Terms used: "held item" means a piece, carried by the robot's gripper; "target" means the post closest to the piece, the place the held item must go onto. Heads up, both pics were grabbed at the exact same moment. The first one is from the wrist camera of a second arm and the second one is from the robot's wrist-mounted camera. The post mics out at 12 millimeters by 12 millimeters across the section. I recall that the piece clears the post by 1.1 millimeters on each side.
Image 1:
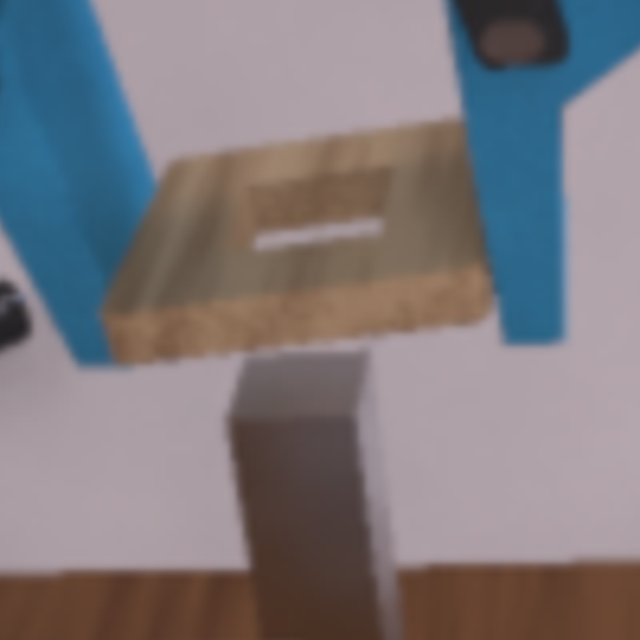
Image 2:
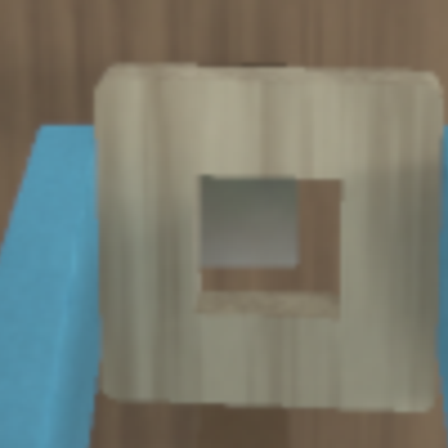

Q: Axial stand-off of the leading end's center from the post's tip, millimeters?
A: 11 mm
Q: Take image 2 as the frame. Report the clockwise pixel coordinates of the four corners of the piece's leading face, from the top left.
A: (104, 63), (440, 70), (432, 384), (111, 372)
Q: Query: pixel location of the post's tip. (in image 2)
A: (242, 215)
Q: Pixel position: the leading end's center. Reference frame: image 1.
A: (321, 259)
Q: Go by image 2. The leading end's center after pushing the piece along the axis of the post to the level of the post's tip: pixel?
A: (268, 184)
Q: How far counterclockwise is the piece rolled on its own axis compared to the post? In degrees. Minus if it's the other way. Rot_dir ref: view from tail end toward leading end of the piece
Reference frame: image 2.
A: 0
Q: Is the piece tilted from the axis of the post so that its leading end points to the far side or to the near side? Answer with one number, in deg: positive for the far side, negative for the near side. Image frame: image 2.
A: 0
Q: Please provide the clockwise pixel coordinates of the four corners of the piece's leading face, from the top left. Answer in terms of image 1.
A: (181, 206), (509, 161), (490, 323), (110, 370)
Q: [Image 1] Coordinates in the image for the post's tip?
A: (299, 384)
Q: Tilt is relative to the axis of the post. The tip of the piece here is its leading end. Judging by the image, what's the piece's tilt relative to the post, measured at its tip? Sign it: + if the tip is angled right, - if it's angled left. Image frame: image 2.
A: 5°
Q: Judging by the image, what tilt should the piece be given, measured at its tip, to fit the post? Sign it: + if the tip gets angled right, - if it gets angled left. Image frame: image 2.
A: -5°
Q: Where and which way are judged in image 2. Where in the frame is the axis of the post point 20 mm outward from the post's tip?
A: (241, 300)
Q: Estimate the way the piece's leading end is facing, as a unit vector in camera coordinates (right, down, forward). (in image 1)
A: [0.24, 0.84, 0.49]
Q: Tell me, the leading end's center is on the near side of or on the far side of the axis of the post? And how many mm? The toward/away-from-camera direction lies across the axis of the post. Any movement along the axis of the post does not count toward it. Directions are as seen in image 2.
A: Near side, 3 mm
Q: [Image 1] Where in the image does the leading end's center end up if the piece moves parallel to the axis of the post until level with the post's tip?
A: (335, 364)
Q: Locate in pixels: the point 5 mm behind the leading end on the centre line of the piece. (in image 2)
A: (267, 246)
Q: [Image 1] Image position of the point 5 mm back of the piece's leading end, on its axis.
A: (310, 209)
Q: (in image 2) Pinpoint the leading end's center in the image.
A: (270, 225)
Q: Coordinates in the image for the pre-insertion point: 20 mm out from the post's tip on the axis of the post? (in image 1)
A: (271, 187)
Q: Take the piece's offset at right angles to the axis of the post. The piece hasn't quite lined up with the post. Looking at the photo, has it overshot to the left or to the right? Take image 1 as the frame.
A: It has overshot to the right.
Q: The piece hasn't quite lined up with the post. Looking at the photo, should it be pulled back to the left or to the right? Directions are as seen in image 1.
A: It should be pulled back to the left.
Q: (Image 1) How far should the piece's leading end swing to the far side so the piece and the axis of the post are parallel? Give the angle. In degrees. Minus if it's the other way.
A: 1
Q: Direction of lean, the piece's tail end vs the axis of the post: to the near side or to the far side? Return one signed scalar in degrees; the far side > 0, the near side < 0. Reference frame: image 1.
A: 1
